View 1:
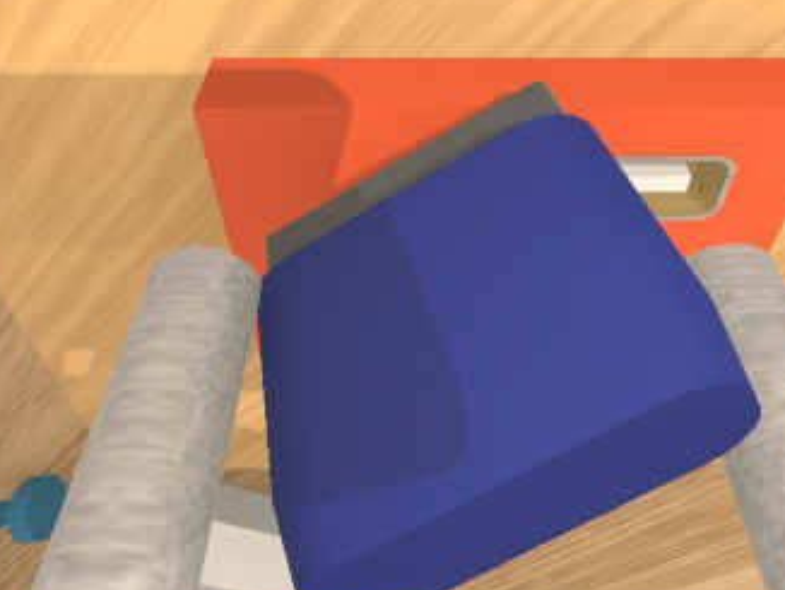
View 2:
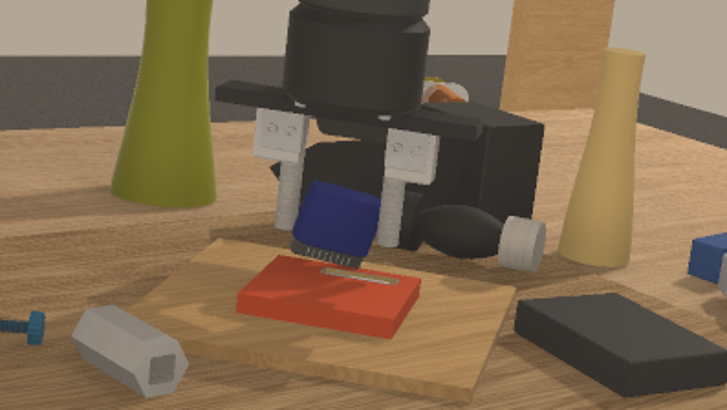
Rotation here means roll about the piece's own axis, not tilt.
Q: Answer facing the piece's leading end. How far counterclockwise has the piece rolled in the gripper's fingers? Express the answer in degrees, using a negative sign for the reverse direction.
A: -28
